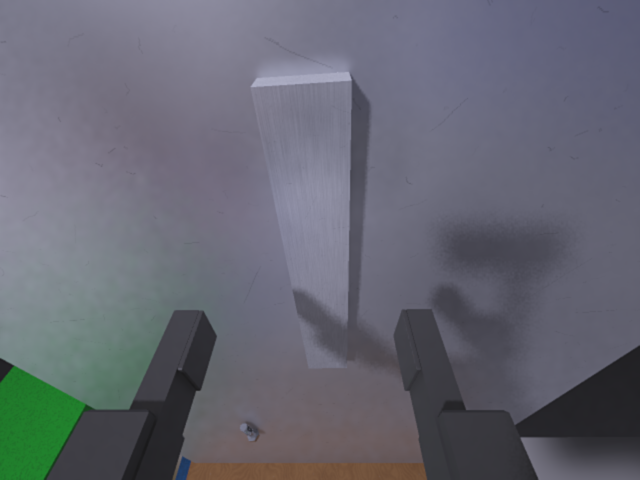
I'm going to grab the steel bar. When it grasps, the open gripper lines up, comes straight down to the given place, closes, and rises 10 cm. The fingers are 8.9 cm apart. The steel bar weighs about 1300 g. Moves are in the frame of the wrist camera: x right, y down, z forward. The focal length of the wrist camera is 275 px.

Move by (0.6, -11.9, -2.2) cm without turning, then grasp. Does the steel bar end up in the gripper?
No

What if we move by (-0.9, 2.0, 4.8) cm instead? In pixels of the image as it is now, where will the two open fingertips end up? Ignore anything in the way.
(226, 331) and (362, 331)

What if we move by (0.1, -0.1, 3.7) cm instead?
(236, 303) and (381, 302)
